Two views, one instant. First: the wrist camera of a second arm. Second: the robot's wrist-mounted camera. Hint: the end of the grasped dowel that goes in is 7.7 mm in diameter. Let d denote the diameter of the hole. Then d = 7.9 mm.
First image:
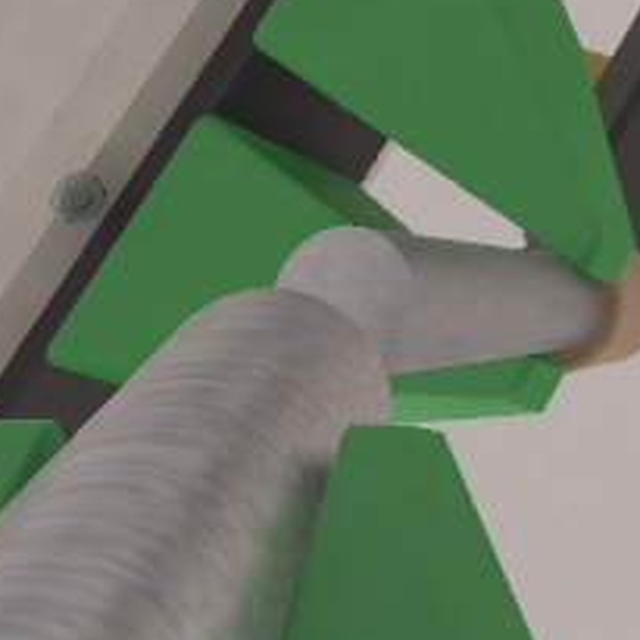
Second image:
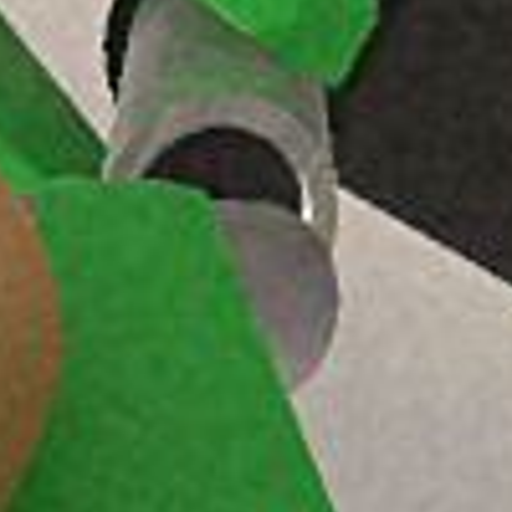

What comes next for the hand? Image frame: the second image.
Swing the grasped dowel's back end 10° right and 16° to the far side, pivoting on its tip. Move the grasped dowel 0.0013 m left. Then guide it straight in.
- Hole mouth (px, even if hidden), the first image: (267, 413)
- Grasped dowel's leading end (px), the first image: (341, 302)
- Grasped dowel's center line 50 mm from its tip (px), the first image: (548, 302)
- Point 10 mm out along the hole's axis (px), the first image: (320, 335)
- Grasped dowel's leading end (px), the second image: (246, 304)
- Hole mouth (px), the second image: (217, 219)
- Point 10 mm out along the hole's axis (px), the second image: (215, 292)
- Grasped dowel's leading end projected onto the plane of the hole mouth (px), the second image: (245, 217)
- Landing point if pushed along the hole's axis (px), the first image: (283, 387)
